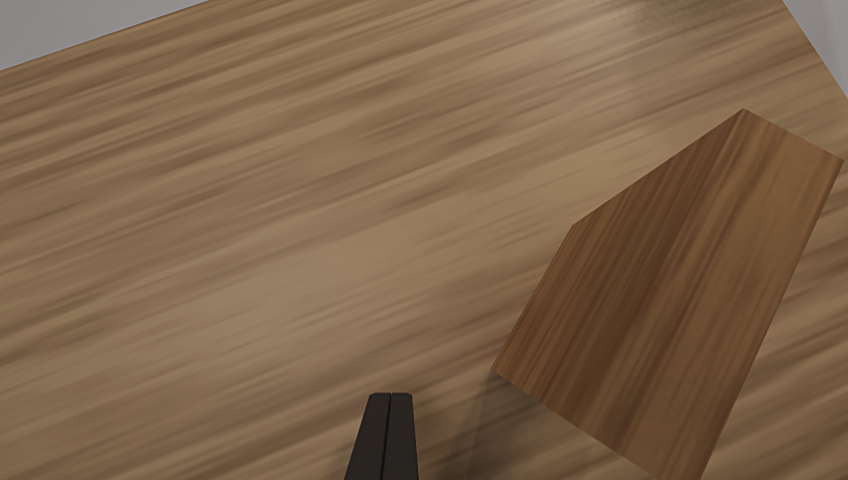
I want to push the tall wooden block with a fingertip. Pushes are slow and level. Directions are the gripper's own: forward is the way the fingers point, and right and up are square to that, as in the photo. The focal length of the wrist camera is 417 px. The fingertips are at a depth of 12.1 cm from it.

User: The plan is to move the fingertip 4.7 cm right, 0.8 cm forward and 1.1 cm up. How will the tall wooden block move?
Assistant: It slides, and turns counterclockwise by about 25° (seen from above).

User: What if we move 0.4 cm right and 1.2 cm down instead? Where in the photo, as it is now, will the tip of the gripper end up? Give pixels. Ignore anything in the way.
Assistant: (406, 430)

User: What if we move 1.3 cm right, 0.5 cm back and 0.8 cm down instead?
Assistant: (435, 435)
